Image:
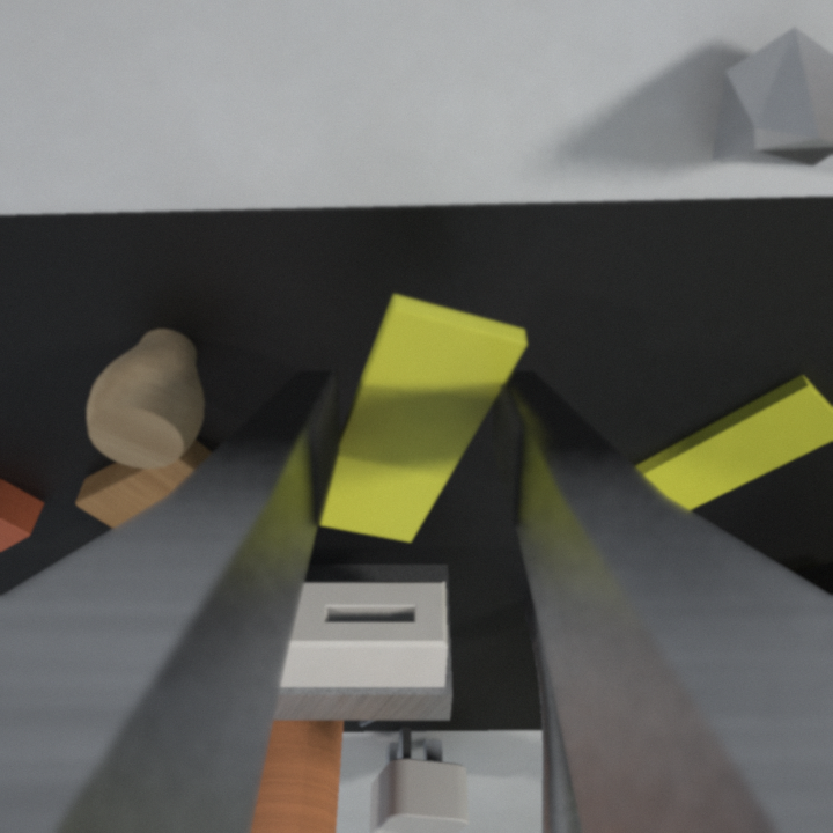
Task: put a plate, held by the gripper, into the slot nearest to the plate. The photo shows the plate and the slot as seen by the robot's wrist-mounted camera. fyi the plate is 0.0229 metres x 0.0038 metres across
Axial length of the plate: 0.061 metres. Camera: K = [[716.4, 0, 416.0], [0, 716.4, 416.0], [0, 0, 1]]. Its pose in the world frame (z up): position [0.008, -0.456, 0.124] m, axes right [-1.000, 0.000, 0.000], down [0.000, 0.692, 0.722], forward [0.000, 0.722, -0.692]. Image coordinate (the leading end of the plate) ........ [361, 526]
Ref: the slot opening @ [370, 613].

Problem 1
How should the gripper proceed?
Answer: Tilt the plate's tail end 18° left and 3° to the far side, pivoting on its tip. Shift the plate 1.3 mm to the far side. Then push it straight in.
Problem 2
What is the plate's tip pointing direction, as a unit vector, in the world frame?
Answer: [0.32, 0.95, -0.01]
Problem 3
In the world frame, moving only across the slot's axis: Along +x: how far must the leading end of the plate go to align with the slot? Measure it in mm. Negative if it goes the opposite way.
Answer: 0.0
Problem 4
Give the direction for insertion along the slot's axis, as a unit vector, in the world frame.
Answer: [0.00, 1.00, 0.00]
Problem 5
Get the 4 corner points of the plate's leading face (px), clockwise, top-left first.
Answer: [310, 509], [410, 528], [410, 542], [309, 523]
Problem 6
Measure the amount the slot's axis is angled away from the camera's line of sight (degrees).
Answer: 29°
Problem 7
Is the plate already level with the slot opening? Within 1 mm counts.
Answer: No
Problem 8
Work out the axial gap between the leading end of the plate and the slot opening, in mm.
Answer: 41.6 mm
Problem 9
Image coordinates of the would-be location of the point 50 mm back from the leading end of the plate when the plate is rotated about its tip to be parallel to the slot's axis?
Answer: [344, 355]
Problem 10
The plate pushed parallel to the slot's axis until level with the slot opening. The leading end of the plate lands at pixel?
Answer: [369, 618]
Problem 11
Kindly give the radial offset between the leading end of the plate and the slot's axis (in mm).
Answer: 1.3 mm
